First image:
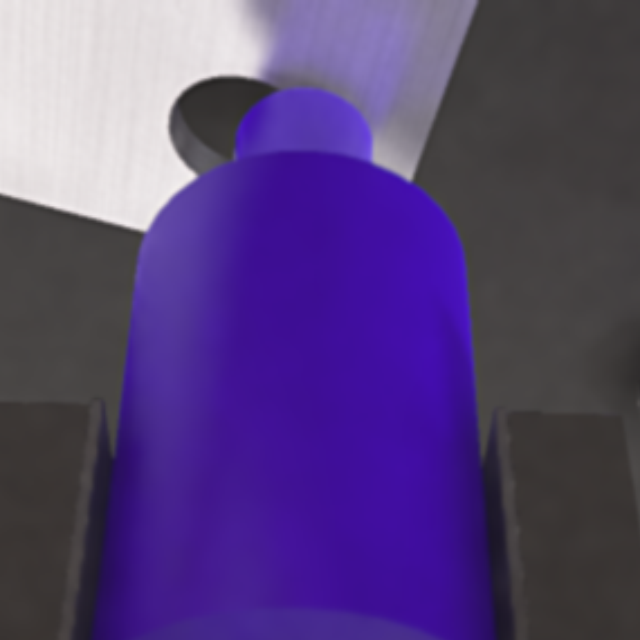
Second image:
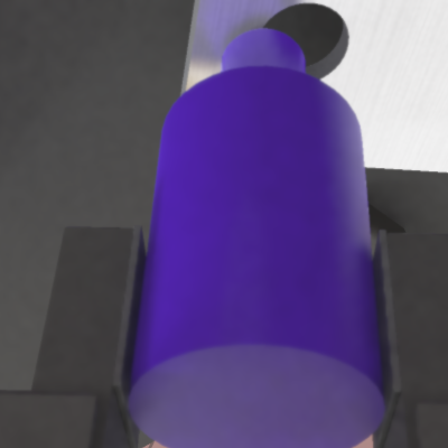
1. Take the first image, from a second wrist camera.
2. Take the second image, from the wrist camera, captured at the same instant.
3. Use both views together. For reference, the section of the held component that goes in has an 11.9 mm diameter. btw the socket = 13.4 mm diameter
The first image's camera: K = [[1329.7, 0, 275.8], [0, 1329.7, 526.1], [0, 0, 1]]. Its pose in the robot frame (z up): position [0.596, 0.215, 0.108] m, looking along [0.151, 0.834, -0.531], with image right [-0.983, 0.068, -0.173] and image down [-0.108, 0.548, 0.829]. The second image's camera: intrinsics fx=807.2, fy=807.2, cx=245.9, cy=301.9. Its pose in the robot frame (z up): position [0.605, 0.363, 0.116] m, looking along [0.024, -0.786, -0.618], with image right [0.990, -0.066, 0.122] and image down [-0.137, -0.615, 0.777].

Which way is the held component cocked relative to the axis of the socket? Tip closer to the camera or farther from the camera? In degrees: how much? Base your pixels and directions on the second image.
Closer, 1 deg
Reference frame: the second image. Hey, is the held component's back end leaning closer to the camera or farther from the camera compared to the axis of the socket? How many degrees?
Farther, 1 deg
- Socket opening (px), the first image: [241, 137]
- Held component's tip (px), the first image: [304, 142]
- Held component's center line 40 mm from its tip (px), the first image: [296, 513]
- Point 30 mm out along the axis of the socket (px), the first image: [168, 400]
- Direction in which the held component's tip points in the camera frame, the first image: [0.03, -0.81, 0.58]
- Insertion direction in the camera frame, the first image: [0.17, -0.83, 0.53]
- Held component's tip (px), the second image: [263, 62]
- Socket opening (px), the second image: [302, 45]
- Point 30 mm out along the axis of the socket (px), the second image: [344, 191]
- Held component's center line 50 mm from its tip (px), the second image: [257, 363]
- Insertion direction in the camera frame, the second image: [-0.12, -0.78, 0.62]
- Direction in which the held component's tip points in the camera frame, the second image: [0.03, -0.81, 0.58]
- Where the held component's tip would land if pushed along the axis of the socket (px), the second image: [262, 57]
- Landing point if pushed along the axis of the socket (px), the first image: [306, 132]
